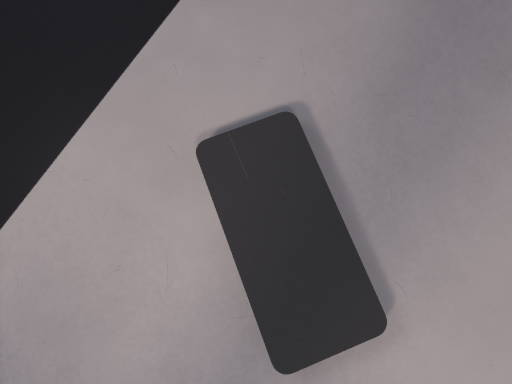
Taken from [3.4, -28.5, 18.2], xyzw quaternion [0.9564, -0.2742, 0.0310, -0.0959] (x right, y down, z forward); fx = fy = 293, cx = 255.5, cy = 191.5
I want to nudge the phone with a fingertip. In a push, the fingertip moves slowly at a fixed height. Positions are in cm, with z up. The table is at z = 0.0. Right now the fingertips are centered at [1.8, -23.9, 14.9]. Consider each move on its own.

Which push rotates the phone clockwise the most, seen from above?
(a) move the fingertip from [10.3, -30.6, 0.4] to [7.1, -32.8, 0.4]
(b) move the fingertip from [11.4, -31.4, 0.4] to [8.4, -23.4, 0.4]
(a)

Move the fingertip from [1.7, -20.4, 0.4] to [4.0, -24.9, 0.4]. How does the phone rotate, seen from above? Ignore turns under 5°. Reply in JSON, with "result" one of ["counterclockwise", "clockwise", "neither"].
{"result": "clockwise"}

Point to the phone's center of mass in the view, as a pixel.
[285, 231]

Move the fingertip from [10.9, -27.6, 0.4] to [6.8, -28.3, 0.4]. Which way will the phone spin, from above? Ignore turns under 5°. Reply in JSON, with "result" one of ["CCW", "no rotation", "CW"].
{"result": "no rotation"}

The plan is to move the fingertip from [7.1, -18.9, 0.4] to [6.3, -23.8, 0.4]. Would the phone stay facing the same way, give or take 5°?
Yes.

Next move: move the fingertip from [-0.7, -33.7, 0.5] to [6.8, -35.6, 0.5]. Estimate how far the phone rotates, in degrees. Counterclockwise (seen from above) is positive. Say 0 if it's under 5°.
35

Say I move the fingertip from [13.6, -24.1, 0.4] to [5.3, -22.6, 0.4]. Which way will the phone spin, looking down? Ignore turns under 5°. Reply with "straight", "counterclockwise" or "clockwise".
counterclockwise

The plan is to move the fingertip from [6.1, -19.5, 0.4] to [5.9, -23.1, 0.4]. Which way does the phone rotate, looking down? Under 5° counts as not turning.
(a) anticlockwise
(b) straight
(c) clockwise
b
